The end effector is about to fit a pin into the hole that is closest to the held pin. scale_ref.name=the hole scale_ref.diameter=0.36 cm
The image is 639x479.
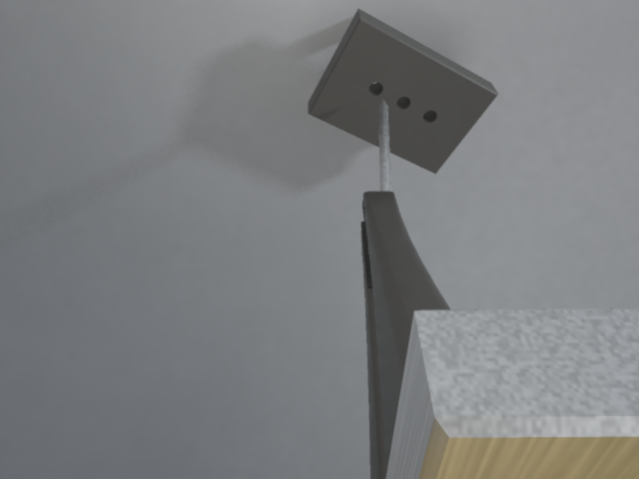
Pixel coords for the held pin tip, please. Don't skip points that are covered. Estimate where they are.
(383,99)
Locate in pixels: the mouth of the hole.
(376,88)
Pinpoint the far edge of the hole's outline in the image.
(377,95)
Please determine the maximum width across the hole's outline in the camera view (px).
14
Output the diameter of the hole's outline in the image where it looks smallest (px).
13
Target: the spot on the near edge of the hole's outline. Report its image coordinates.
(374,82)
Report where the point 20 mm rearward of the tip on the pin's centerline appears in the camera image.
(384,149)
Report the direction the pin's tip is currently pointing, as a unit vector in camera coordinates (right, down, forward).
[0.07, -0.74, 0.66]
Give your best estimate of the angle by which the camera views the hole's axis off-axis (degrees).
24.4
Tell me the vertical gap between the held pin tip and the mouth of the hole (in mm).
4.8
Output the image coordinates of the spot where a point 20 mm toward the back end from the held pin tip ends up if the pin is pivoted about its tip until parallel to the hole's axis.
(391,139)
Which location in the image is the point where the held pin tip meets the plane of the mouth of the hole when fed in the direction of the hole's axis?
(381,91)
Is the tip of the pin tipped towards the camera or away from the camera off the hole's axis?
towards
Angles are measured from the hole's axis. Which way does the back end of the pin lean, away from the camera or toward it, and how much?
Away from the camera, 6.5 degrees.
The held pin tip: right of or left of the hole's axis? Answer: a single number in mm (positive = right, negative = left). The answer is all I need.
1.1
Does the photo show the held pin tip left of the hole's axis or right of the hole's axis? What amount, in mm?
1.1 mm right
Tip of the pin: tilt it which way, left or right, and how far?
6.0° to the left
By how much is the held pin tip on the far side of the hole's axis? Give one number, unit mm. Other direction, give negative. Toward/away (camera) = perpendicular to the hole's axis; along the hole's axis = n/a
1.0
